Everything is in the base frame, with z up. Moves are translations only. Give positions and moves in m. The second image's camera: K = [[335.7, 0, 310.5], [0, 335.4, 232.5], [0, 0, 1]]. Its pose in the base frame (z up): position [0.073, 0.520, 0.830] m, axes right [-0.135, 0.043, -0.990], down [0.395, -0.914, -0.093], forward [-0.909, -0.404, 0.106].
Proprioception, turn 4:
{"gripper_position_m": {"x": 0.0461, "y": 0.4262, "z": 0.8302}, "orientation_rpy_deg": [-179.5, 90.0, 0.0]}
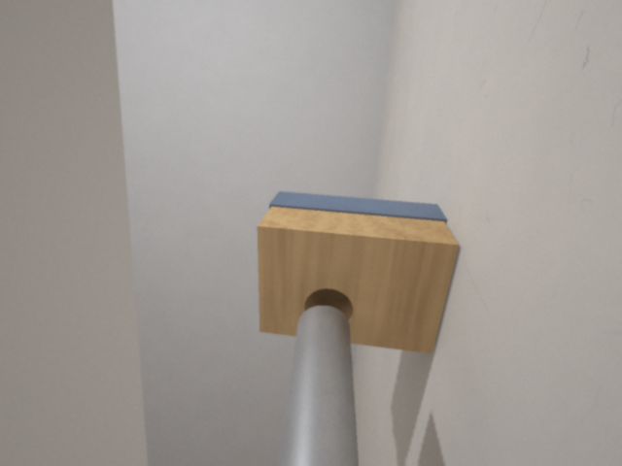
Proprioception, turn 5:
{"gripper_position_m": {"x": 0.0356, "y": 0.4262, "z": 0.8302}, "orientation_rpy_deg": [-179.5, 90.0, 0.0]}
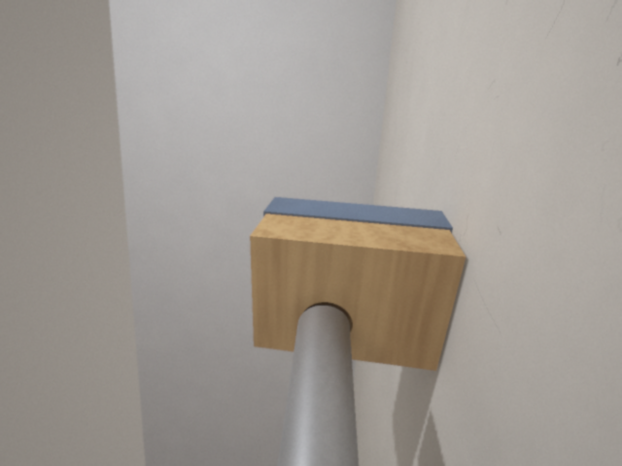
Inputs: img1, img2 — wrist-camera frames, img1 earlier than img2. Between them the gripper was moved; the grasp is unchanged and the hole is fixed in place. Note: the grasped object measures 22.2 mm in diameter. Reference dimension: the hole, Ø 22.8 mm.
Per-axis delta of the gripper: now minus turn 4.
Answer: {"x": -0.0105, "y": 0.0000, "z": 0.0000}
